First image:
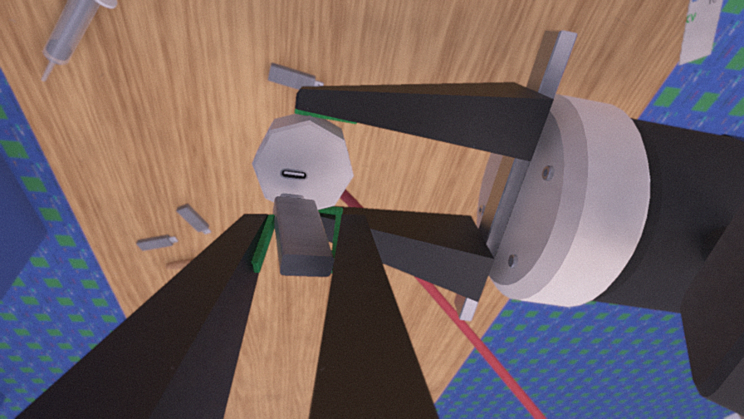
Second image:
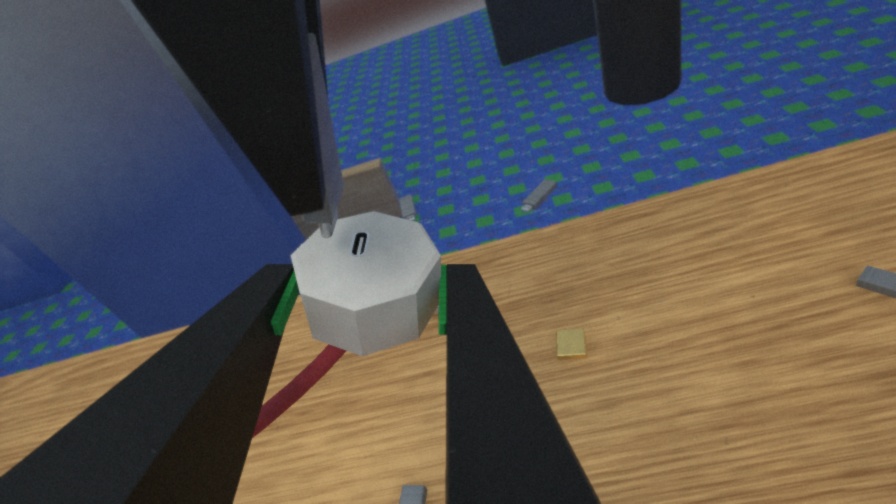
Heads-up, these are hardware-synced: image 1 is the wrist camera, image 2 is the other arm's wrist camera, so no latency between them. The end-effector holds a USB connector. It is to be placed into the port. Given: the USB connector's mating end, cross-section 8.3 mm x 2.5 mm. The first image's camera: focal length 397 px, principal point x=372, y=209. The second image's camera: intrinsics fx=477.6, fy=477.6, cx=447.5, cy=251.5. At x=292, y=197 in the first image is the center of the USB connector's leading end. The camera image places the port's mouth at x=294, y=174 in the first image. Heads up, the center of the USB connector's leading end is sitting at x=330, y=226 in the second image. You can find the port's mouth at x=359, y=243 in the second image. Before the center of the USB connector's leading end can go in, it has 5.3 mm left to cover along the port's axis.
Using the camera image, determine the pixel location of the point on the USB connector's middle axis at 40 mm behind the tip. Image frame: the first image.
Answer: x=306, y=263
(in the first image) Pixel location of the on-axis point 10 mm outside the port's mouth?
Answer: x=292, y=186
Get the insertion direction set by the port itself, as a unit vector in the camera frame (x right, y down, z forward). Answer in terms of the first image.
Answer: [-0.12, -0.45, 0.88]
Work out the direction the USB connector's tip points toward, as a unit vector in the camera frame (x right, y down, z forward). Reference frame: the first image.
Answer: [-0.27, -0.45, 0.85]
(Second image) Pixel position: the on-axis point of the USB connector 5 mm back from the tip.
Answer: x=326, y=210
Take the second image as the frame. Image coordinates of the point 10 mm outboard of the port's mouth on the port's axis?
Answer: x=354, y=208
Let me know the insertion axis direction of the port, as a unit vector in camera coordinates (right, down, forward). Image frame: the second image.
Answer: [0.00, 0.76, 0.64]
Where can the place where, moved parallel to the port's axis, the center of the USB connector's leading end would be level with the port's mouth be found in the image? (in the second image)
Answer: x=333, y=243
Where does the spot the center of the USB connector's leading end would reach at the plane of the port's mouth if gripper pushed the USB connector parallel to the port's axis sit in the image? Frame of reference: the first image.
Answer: x=292, y=190
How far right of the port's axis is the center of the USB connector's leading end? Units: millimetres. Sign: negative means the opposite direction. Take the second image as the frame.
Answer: -6.0
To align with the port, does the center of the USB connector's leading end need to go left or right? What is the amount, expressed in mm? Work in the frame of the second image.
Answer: Right, 6.0 mm
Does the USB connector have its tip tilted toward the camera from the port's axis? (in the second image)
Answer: No
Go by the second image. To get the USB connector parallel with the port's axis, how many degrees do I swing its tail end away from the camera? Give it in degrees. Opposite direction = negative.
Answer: 8
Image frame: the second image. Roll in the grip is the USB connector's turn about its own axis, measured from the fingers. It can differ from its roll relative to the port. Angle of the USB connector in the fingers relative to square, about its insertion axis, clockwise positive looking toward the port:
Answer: +13°
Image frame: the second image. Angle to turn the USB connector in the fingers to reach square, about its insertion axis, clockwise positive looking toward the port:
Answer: -13°
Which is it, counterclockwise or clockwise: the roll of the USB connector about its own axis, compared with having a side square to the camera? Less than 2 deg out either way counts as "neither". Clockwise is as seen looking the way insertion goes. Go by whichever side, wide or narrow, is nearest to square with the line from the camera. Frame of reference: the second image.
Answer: Clockwise
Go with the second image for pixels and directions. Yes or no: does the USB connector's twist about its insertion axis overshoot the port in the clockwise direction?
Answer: Yes
